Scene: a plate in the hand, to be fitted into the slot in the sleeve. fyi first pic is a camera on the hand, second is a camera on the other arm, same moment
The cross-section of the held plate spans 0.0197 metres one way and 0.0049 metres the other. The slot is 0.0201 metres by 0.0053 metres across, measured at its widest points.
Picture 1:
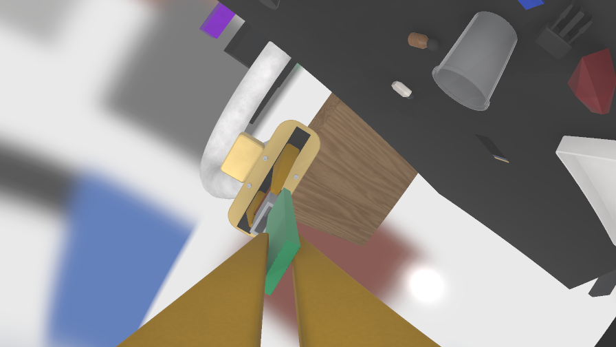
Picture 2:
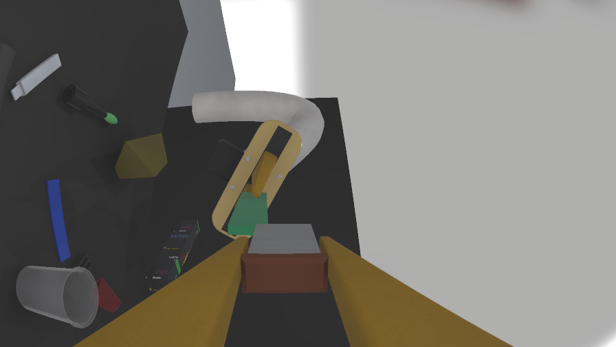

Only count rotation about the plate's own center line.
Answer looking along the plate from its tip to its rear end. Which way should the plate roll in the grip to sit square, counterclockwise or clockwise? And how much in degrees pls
27.7 degrees clockwise

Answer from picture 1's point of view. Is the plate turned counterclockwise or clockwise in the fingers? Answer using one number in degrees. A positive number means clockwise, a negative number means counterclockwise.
27.7

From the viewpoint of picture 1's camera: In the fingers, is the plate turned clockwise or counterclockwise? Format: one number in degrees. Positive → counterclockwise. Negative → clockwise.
-27.7

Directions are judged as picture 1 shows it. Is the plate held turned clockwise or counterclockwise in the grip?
clockwise

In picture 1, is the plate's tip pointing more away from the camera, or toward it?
away
